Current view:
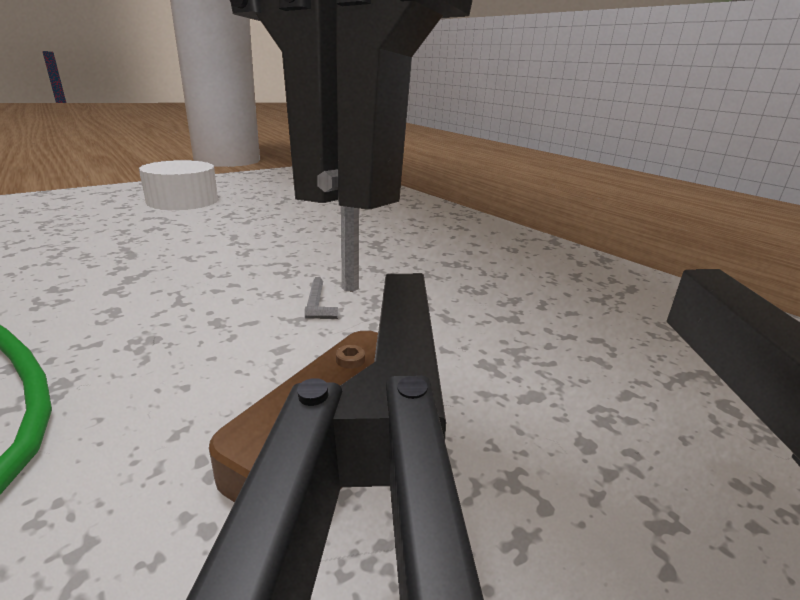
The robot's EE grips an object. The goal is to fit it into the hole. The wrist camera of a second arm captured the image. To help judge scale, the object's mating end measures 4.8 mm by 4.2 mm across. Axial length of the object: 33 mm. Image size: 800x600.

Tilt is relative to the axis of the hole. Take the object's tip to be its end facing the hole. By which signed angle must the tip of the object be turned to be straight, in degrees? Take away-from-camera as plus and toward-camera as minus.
+5°
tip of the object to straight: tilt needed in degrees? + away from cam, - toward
+5°
